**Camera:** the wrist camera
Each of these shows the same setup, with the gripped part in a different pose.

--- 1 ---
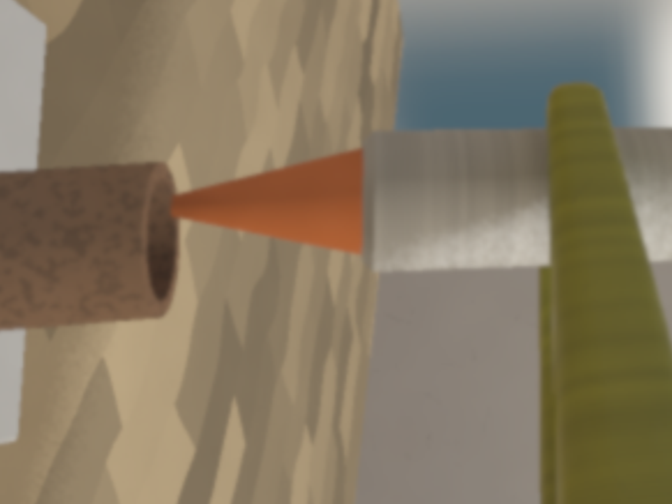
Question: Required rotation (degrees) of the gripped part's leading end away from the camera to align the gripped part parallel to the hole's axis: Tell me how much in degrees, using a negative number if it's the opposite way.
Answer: 5

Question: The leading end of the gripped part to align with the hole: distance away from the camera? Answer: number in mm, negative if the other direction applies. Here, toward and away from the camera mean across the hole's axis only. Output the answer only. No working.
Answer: -1.3
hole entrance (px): [162, 238]
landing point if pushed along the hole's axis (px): [166, 206]

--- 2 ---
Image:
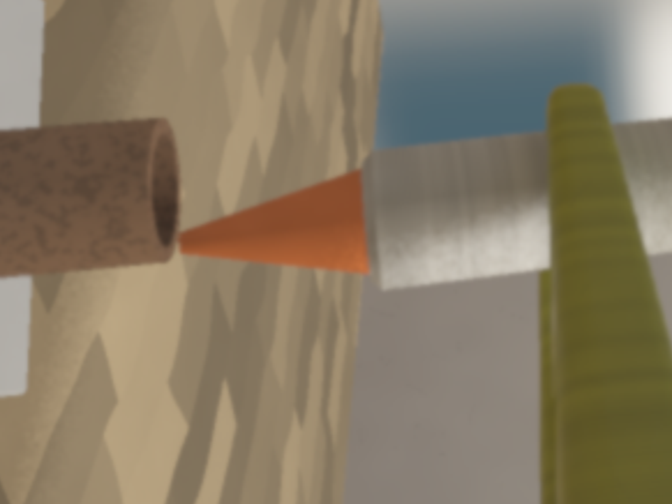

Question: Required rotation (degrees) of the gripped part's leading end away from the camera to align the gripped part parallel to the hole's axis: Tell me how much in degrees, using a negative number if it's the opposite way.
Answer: 1

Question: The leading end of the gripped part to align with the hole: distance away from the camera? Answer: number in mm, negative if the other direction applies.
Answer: 2.7
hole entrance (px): [165, 189]
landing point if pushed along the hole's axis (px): [159, 245]

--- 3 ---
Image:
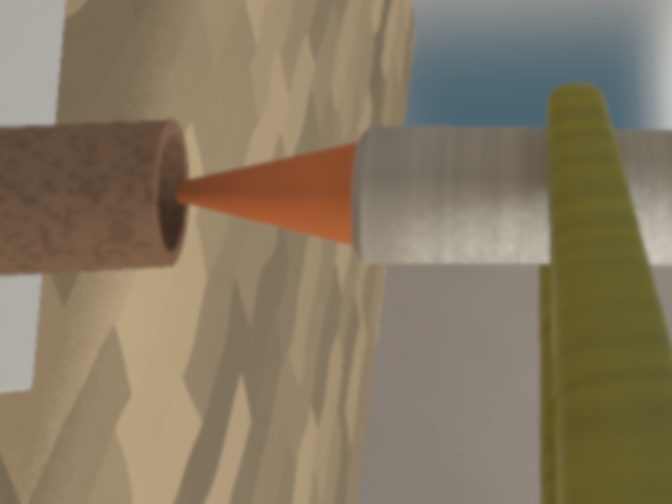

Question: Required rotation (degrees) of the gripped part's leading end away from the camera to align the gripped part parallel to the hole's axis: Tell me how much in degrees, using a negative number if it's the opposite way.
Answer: -2

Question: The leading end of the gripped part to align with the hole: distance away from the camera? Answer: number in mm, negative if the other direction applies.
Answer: -1.5
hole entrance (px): [172, 192]
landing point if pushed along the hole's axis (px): [176, 191]

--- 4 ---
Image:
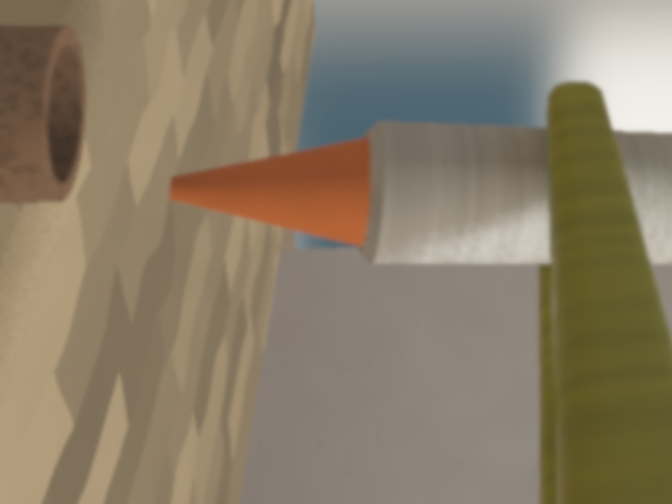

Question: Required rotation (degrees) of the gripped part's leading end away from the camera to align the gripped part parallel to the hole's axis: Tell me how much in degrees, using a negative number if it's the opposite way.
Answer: 5

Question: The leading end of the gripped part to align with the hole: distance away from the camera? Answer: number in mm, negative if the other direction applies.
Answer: -11.5
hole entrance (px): [65, 113]
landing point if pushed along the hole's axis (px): [94, 189]

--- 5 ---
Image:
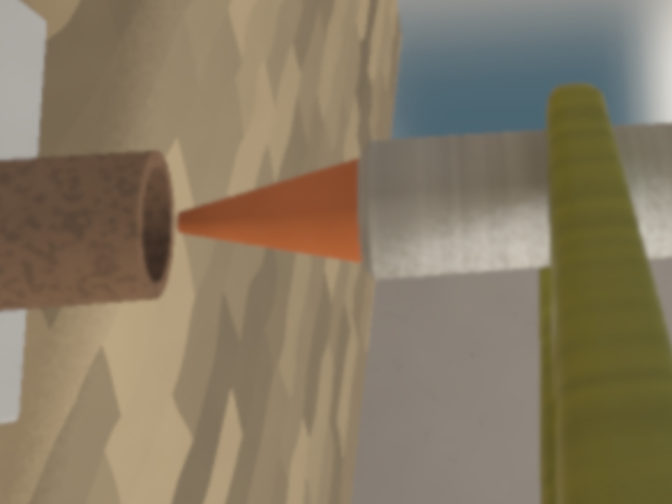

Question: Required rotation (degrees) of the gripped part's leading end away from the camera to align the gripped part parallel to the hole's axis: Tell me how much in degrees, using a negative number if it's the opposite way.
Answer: 0

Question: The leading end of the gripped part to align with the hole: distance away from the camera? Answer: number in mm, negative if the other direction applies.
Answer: 0.0
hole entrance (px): [157, 223]
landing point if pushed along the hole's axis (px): [157, 223]

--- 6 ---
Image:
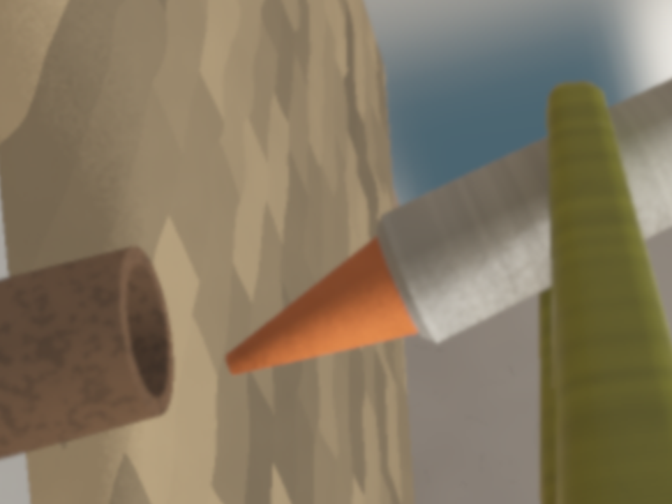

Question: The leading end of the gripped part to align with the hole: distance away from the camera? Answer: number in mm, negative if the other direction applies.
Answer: -13.1
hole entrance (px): [148, 329]
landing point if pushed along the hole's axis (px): [196, 373]

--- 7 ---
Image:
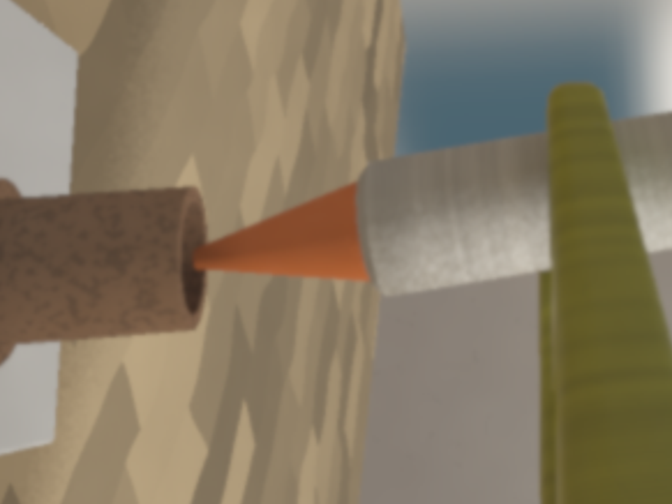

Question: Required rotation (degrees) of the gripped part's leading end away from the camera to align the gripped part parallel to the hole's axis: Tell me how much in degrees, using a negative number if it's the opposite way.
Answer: -7

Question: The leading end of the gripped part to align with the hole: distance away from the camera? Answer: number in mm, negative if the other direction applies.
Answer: 0.2
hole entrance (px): [193, 257]
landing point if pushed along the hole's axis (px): [193, 258]
